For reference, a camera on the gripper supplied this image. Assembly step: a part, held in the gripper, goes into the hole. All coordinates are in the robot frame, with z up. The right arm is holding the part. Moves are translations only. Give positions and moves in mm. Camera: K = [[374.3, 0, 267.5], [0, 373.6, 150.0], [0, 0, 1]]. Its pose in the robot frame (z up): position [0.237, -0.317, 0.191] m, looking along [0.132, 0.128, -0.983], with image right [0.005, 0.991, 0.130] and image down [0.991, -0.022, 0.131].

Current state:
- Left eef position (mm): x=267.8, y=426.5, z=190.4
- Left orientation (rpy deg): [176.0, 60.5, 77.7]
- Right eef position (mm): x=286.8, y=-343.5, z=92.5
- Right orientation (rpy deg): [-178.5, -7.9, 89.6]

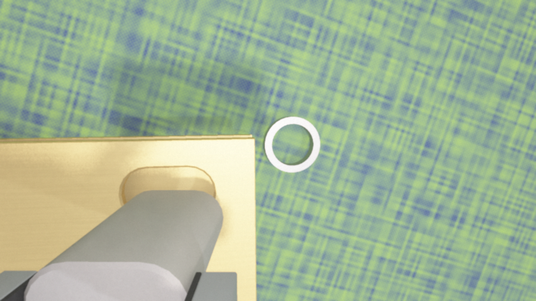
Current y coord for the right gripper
-343.5
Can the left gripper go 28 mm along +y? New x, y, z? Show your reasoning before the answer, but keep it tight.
Now at x=267.8, y=426.5, z=190.4
Move by x=0.0, y=28.0, z=0.0
x: 267.8 + 0.0 = 267.8
y: 426.5 + 28.0 = 454.5
z: 190.4 + 0.0 = 190.4
Answer: x=267.8, y=454.5, z=190.4
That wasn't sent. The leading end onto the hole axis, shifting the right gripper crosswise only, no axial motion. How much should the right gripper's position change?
x=-6.6, y=-4.4, z=0.0
